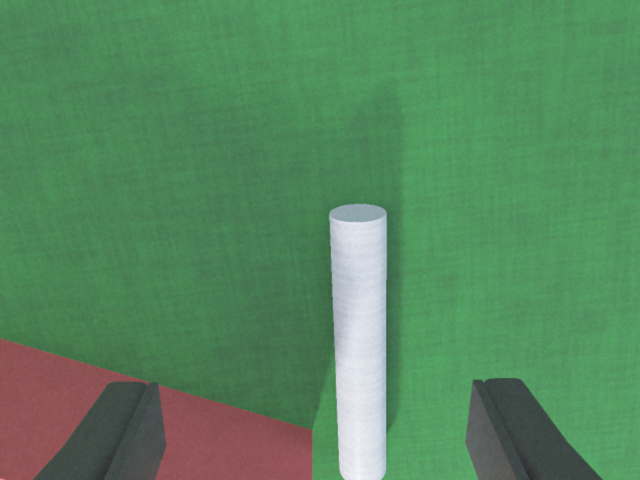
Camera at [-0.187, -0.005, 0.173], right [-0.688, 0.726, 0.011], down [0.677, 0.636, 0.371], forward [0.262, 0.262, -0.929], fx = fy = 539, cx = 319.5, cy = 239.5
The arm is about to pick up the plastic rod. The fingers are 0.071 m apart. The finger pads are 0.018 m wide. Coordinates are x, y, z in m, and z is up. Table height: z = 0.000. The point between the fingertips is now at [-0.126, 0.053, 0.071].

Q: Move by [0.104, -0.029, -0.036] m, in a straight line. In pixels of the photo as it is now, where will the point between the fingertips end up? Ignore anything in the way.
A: [37, 478]

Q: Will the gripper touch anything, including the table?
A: Yes.
